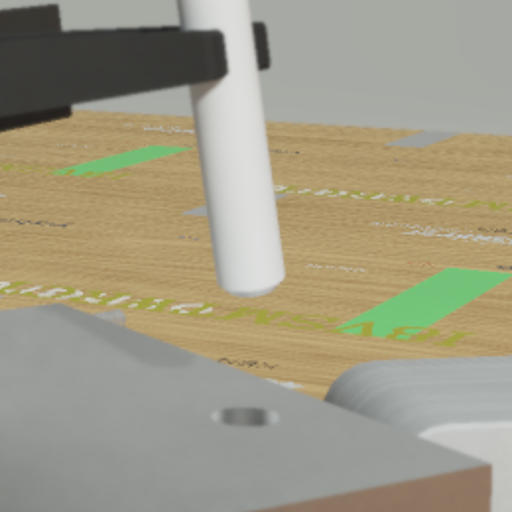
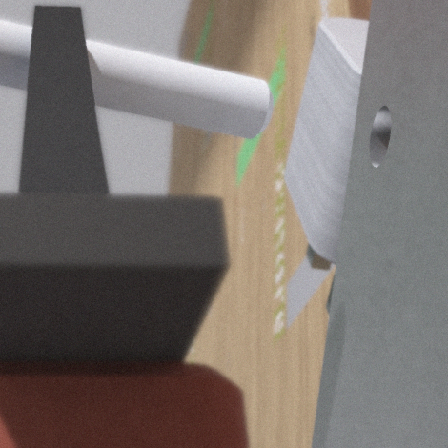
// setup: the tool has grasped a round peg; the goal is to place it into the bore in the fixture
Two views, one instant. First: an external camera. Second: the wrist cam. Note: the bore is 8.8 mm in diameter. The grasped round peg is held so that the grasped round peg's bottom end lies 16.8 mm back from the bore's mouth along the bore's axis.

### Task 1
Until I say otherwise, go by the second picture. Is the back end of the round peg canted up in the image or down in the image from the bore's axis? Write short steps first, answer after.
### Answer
Tip at (264, 111)
30 mm back along its center line: (61, 66)
If it were straight, that would be at (55, 83)
The difference has a component of 17.2 px up in the image
At about 7.26 px/mm, that's 17.2 / 7.26 = 2.4 mm
Its back end leans asin(2.4 / 30) = 5° that way, so its tip points down in the image
Answer: up
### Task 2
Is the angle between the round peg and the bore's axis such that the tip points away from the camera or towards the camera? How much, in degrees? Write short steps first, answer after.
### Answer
If it were straight, the round peg would be seen about 79° from end-on
It's seen about 68° from end-on
Its back end leans 79 - 68 = 11° towards the camera, so its tip points away from the camera
Answer: away, 11°
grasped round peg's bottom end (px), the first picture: (252, 288)
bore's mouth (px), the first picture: (246, 416)
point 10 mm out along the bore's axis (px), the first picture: (246, 339)
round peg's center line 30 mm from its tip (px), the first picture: (220, 59)
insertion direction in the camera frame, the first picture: [0.01, 1.00, 0.09]
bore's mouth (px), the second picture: (380, 136)
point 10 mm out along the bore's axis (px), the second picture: (310, 127)
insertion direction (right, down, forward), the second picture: [0.99, 0.13, 0.01]
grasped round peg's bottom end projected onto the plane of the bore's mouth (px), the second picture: (381, 127)
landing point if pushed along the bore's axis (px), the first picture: (252, 419)
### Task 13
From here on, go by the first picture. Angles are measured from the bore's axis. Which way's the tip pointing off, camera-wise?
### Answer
Away from the camera.
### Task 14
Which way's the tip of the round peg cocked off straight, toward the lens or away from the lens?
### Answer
Away
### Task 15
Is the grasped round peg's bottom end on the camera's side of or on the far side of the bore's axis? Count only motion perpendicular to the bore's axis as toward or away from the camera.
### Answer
camera's side
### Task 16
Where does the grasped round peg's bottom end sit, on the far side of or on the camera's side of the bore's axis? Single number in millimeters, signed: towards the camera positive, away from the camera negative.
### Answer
1.0
